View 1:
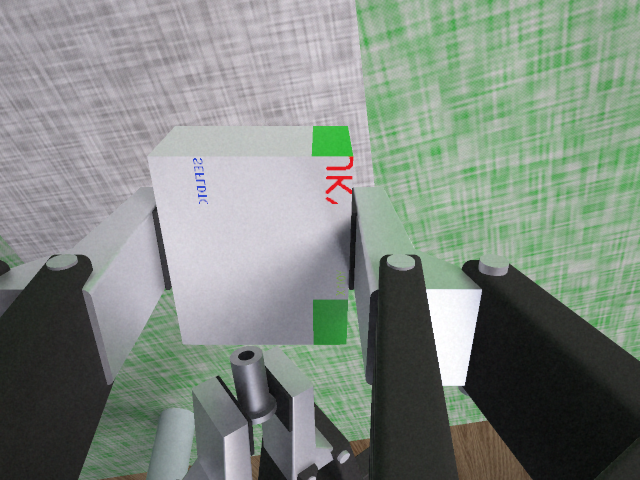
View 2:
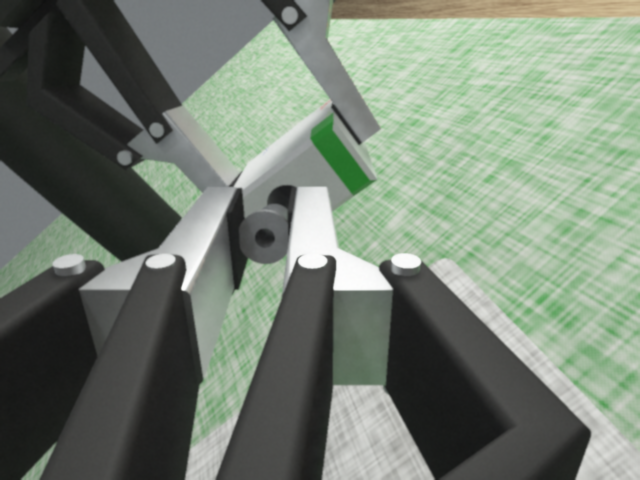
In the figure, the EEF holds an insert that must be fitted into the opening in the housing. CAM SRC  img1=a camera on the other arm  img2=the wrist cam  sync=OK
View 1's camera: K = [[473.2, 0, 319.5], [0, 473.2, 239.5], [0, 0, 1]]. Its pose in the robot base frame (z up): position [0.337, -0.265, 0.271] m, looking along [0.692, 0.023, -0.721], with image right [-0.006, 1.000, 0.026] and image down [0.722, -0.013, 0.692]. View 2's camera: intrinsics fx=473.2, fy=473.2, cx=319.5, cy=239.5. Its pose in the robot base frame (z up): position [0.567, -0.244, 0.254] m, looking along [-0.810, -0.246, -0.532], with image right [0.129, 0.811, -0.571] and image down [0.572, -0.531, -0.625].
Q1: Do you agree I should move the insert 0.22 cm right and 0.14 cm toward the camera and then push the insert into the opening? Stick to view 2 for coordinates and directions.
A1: Not yet. Swing the insert's back end 3 degrees right and 9 degrees away from the camera, pivoting on its tip. Then make that move, and guide it straight in.
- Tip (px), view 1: (246, 355)
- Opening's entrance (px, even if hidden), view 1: (252, 321)
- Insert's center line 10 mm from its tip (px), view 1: (251, 383)
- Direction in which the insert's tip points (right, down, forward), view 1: [-0.09, -0.93, -0.37]
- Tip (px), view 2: (274, 221)
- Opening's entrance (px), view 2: (287, 204)
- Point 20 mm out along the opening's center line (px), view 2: (281, 229)
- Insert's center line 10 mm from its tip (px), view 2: (270, 229)
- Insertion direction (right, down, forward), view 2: [0.01, -0.40, 0.92]
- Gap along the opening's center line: 1.19 cm
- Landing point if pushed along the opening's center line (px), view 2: (278, 206)
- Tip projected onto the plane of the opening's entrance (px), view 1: (242, 323)
